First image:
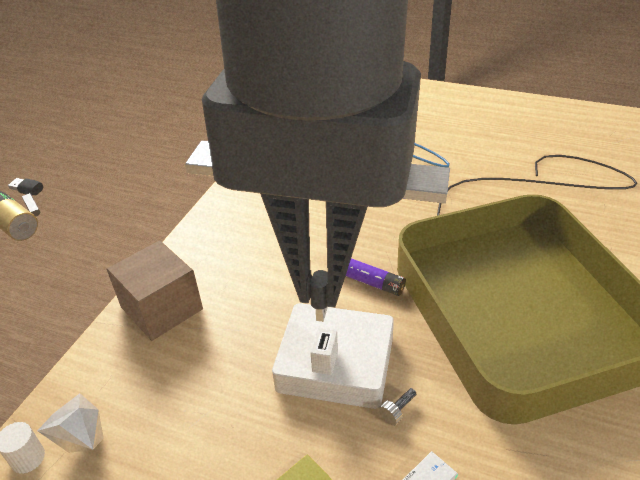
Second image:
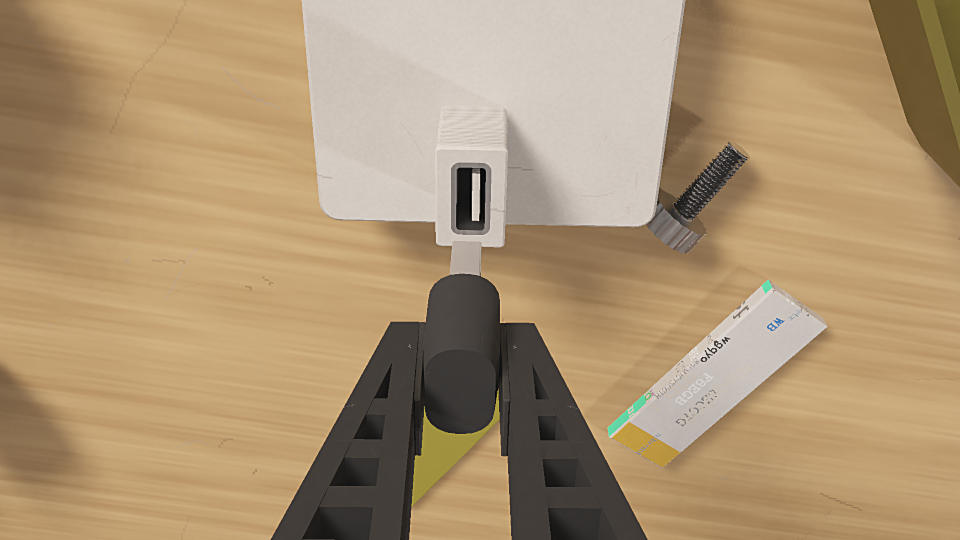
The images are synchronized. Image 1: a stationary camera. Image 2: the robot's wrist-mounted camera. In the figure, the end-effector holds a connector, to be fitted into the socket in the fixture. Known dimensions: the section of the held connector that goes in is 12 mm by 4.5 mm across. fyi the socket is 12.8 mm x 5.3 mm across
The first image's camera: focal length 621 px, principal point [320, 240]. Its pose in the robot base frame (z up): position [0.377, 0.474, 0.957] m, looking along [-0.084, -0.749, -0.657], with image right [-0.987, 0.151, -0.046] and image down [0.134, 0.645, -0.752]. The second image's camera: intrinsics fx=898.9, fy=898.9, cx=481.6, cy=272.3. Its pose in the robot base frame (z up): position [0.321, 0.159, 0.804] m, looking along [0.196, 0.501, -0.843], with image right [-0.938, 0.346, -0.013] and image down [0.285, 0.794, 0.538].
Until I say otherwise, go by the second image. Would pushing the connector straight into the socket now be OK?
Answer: Yes. It's lined up and straight, so slide it straight in.
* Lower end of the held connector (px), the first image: [322, 314]
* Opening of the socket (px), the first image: [323, 341]
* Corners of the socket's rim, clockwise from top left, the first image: [322, 332], [330, 334], [325, 350], [317, 348]
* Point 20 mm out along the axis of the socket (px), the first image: [322, 319]
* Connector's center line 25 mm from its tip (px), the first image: [319, 283]
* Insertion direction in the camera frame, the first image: [0.05, 0.75, 0.66]
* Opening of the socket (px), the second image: [470, 199]
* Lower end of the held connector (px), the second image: [466, 273]
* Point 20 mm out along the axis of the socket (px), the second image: [467, 257]
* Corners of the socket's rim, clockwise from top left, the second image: [456, 167], [486, 167], [484, 230], [456, 229]
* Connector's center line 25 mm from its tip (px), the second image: [460, 373]
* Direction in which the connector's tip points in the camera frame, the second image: [0.02, -0.54, 0.84]
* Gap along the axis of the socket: 24.8 mm
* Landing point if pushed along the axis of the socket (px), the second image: [470, 199]
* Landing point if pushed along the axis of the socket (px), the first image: [323, 341]
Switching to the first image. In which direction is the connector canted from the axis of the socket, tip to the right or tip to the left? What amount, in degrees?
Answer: 0°
